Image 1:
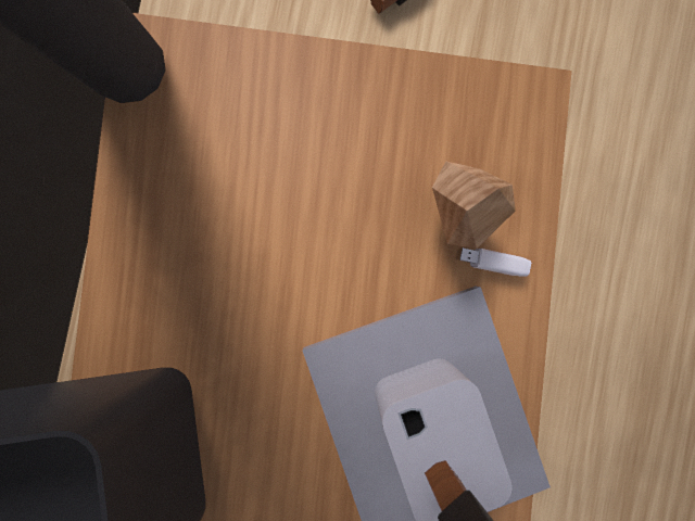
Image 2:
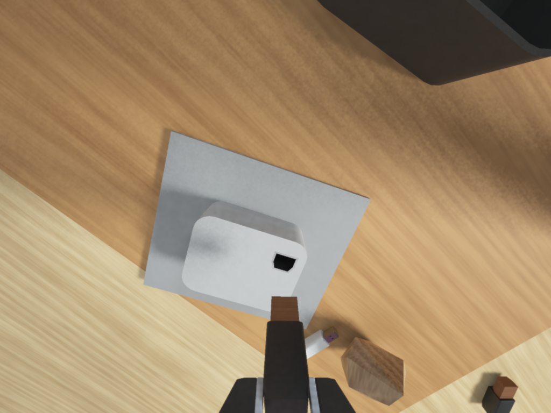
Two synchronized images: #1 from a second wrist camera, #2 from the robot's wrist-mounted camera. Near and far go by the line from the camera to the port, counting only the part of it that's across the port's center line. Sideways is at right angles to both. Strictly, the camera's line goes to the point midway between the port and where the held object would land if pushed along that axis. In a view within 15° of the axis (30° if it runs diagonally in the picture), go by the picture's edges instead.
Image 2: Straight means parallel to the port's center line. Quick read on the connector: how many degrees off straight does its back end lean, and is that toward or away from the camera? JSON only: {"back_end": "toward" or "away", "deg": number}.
{"back_end": "away", "deg": 2}
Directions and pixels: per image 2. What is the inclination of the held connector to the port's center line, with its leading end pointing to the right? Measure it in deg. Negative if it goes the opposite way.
+1
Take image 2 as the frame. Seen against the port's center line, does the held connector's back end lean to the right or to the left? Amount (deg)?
Left, 1°
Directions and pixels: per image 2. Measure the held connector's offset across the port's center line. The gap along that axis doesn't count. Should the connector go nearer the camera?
Yes
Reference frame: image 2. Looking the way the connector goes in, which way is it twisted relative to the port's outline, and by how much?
Counterclockwise, 19°
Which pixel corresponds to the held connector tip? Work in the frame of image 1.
[442, 476]
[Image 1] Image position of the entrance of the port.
[413, 422]
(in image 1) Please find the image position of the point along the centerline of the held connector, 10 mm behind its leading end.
[455, 499]
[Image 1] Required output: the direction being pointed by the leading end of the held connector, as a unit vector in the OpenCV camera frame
[-0.06, 0.03, 1.00]
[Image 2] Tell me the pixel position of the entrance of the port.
[283, 263]
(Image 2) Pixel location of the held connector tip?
[284, 303]
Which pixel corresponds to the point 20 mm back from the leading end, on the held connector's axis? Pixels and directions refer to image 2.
[284, 339]
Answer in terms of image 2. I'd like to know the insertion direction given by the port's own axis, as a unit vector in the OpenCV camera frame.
[0.01, -0.33, 0.95]
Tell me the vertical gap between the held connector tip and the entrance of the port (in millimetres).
35 mm
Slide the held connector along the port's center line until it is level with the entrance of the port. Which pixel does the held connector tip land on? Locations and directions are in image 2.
[282, 265]
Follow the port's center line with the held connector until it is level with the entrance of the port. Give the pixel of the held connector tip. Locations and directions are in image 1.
[416, 421]
